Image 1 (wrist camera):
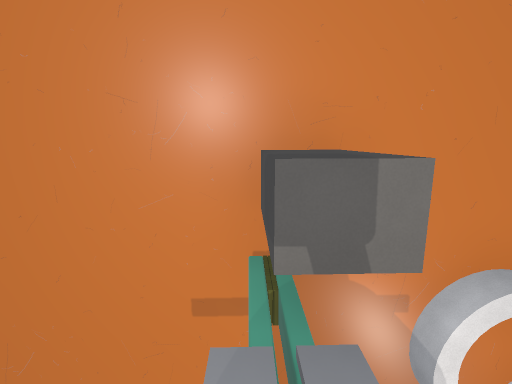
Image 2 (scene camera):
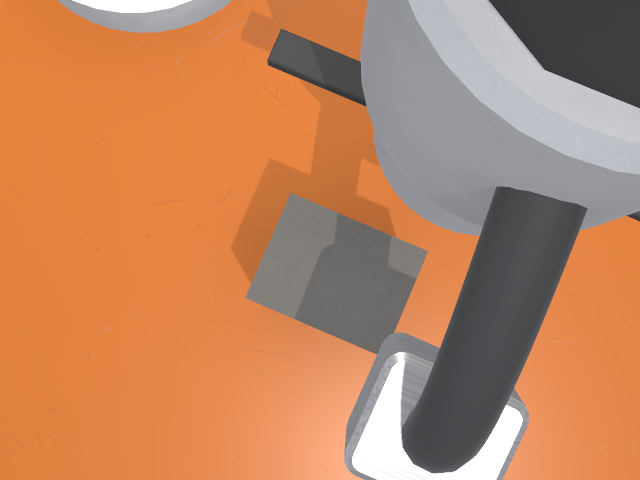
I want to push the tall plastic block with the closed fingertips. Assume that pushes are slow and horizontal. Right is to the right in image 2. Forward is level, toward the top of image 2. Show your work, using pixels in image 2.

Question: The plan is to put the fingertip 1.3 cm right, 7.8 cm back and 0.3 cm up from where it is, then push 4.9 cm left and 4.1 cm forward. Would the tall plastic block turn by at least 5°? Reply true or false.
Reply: Center of mass: [335, 280]
Path: [472, 396] to [338, 284]
The line of the push goes through the center of mass.
That leaves almost no lever to turn it.
Answer: false
